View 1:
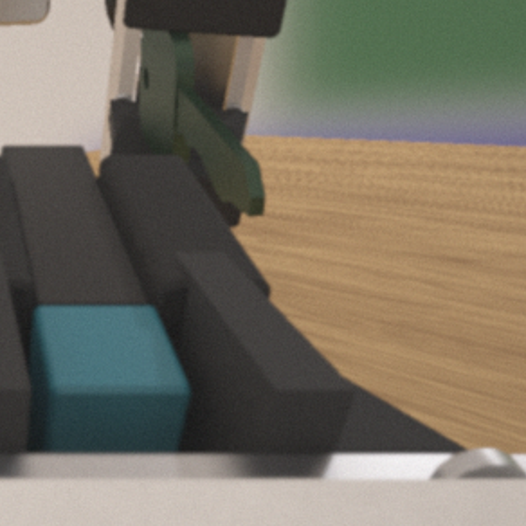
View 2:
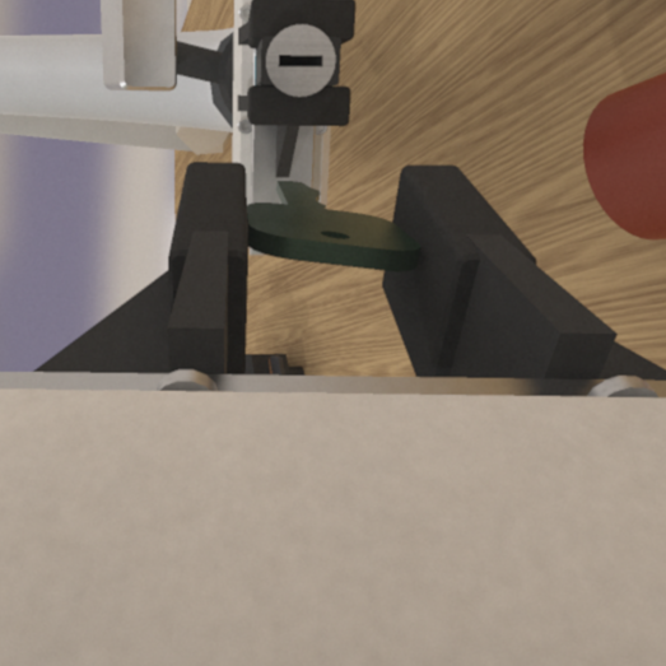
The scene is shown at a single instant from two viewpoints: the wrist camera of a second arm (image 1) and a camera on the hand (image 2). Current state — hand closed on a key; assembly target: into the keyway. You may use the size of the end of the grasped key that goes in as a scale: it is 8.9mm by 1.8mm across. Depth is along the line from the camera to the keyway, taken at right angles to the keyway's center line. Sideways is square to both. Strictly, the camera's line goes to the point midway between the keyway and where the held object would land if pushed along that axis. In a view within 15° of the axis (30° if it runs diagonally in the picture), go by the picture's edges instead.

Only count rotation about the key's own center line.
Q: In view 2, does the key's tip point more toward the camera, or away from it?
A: Away

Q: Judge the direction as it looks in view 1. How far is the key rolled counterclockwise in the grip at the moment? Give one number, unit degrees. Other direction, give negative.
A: 6

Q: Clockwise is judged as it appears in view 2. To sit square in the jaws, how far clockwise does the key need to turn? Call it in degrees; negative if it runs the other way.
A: -6
